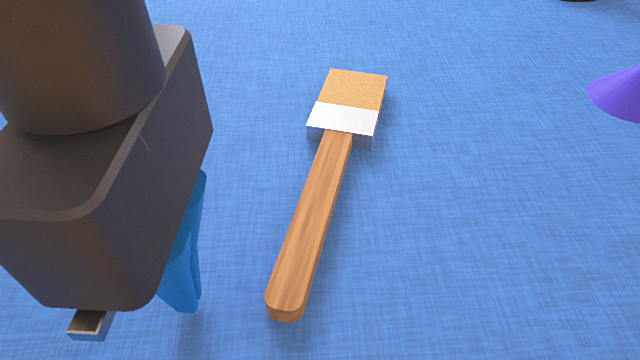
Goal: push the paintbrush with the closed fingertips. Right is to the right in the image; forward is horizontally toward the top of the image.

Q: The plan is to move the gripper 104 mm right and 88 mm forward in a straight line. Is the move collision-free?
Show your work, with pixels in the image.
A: Path of the gripper's tip: (189, 301) to (389, 168)
Height above the table: 5 mm to 5 mm
After 49 mm, a finger hits the paintbrush at (284, 229).
Answer: No
